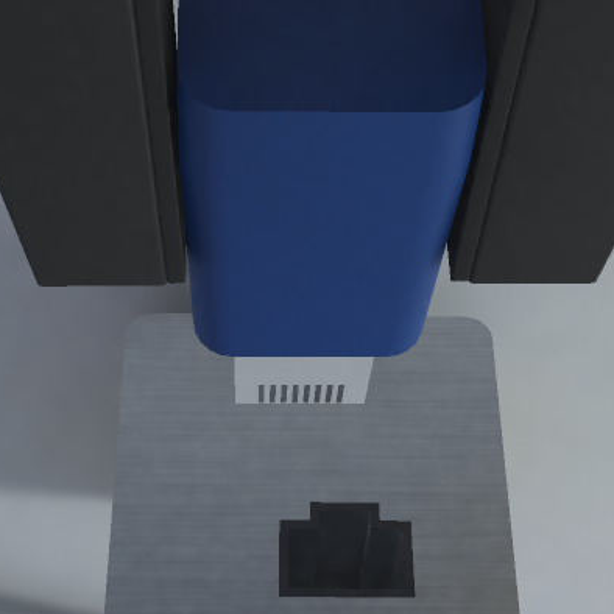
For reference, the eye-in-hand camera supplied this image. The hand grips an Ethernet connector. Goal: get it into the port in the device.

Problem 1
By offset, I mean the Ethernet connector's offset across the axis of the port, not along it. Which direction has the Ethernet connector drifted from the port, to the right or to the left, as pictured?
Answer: It has drifted to the left.
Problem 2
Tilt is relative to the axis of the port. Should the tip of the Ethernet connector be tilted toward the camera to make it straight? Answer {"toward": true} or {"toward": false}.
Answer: {"toward": true}
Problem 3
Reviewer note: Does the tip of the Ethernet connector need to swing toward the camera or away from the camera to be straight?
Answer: The tip needs to swing 8.1° toward the camera.
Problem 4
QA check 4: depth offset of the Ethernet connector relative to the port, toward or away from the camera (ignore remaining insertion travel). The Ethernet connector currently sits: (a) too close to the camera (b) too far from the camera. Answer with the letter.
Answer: b
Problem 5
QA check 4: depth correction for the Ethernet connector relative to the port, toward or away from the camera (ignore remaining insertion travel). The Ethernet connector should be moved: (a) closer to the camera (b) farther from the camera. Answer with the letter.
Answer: a
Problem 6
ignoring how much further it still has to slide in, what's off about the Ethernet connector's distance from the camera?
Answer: it's too far
